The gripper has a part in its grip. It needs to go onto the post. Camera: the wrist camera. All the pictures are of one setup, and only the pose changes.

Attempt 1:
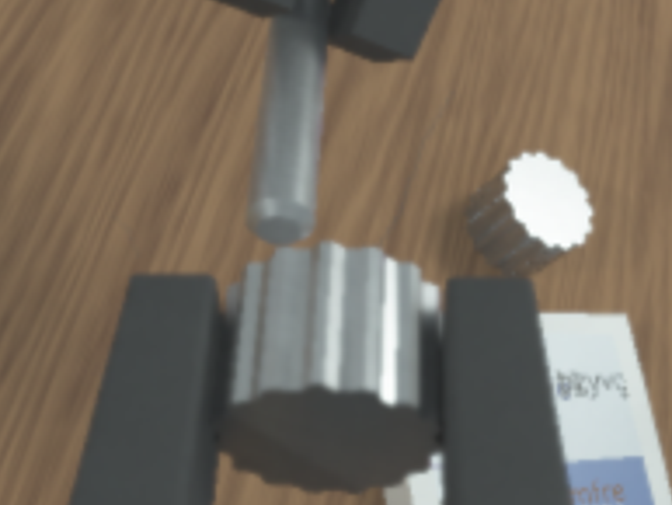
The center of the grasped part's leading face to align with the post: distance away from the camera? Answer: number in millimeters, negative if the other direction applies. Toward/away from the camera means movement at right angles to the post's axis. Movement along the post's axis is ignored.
-2
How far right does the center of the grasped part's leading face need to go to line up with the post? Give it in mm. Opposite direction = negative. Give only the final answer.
-6
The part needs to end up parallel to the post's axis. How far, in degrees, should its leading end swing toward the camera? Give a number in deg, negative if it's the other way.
-2
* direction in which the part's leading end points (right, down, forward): [0.03, -0.82, 0.57]
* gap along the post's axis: 7 mm

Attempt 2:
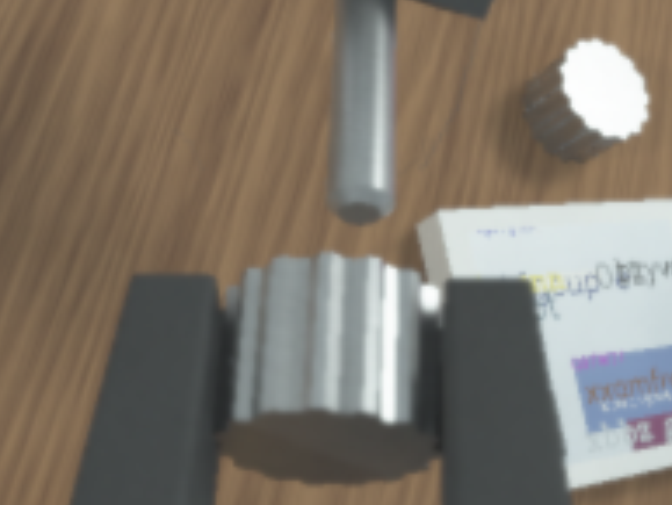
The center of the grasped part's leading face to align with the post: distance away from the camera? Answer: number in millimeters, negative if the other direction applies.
0
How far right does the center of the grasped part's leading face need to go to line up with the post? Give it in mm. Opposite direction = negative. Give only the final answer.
+2
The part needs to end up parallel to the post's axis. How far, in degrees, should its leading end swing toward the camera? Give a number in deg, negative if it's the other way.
0
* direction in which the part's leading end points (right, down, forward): [0.03, -0.89, 0.46]
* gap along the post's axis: 10 mm

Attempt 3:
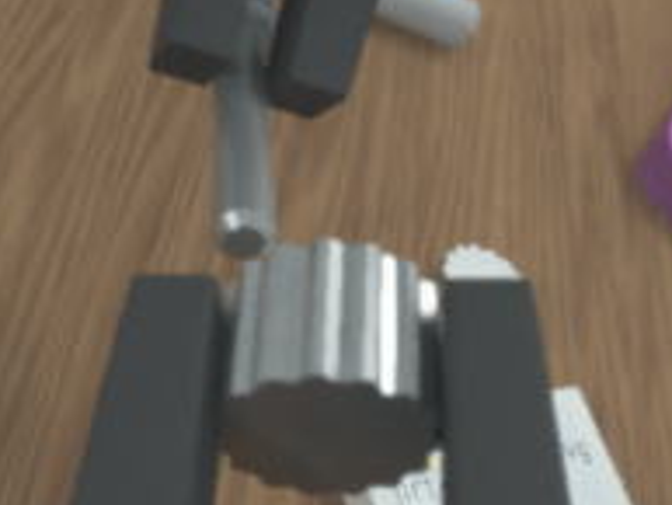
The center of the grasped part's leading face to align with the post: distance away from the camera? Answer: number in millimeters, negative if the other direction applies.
+2
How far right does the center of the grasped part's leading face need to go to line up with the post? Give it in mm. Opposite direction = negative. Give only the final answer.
-8
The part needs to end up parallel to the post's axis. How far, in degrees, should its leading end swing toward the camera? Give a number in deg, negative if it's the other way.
-10
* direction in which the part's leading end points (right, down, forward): [0.02, -0.79, 0.62]
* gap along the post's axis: 13 mm

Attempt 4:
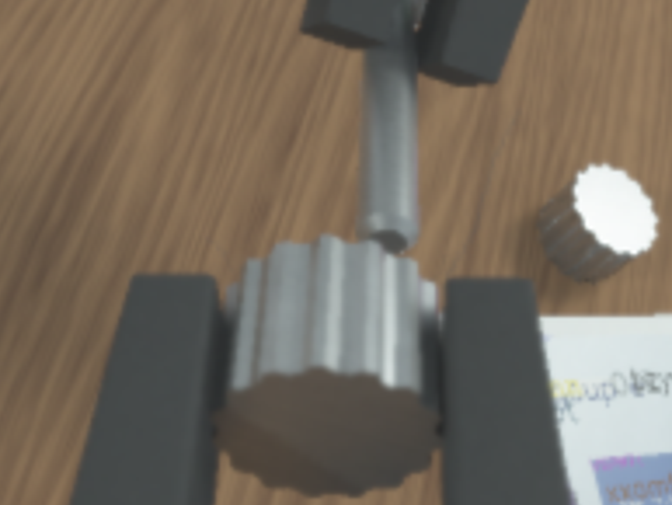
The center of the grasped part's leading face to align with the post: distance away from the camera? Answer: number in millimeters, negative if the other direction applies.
+7
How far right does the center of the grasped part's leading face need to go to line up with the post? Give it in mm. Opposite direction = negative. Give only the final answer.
+5
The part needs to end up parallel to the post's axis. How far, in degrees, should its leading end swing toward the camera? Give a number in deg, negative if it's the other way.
+3
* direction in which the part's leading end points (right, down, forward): [0.02, -0.76, 0.65]
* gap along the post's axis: 15 mm

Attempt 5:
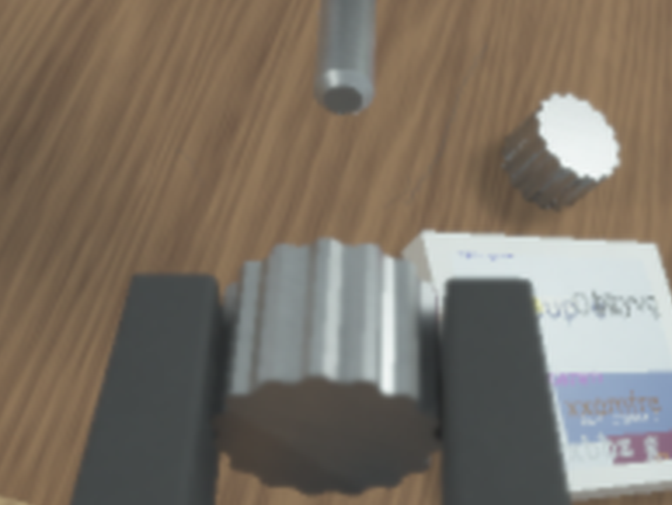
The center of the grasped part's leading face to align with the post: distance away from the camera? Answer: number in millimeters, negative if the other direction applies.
0
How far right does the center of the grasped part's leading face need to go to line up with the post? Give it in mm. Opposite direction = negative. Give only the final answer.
0
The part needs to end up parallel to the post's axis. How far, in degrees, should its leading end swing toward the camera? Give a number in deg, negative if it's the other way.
0
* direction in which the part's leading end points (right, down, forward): [0.02, -0.79, 0.62]
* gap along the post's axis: 29 mm

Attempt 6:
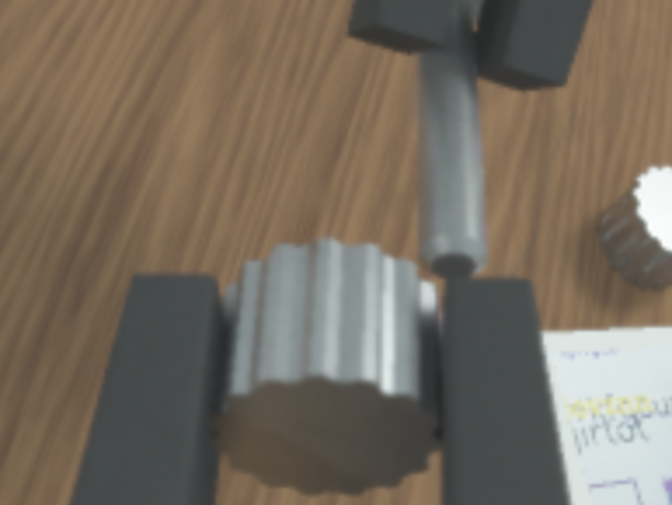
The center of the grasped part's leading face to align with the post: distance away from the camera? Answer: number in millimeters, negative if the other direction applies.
0
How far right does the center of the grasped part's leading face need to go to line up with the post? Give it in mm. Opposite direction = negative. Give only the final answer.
+12
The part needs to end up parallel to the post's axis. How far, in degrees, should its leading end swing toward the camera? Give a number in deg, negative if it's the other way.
0
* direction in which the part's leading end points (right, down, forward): [0.02, -0.79, 0.62]
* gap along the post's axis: 5 mm

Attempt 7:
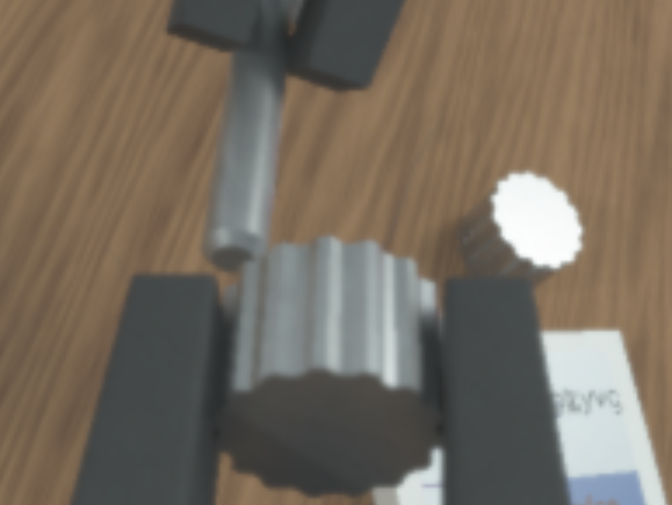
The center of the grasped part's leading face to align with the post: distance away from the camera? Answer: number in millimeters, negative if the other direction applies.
+2
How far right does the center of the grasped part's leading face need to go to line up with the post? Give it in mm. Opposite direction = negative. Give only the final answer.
-10
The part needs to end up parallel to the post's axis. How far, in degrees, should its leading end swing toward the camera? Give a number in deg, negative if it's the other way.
+2
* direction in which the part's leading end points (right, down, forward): [0.00, -0.76, 0.64]
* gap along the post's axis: 7 mm
